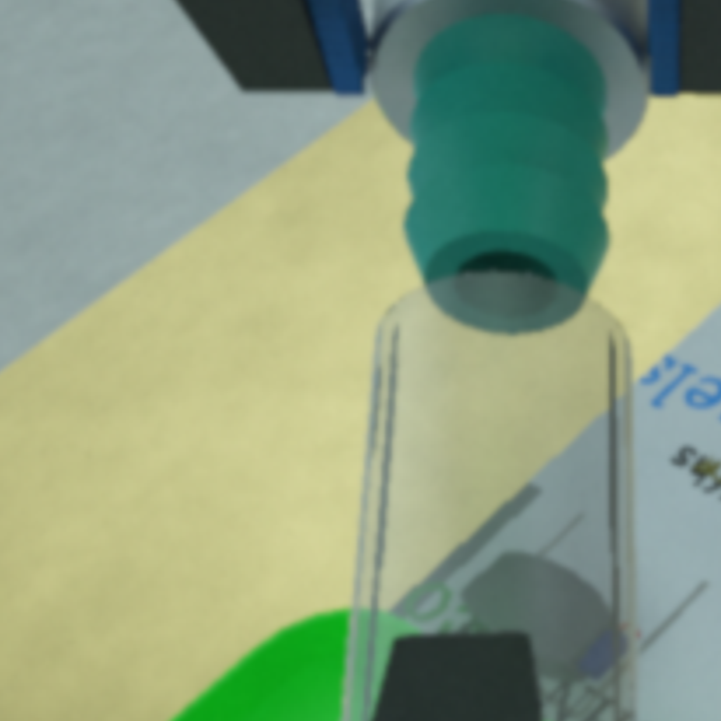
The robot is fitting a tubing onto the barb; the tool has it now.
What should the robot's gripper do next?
It's lined up and straight, so guide it straight on.
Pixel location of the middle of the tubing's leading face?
(505, 352)
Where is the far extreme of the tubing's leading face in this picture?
(504, 422)
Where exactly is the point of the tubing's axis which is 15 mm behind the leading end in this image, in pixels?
(499, 526)
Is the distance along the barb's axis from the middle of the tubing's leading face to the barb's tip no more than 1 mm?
No
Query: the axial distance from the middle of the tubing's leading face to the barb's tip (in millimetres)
6.4 mm
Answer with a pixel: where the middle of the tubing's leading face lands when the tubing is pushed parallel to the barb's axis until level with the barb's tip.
(507, 284)
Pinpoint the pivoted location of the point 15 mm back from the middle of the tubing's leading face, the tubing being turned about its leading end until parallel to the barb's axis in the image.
(501, 526)
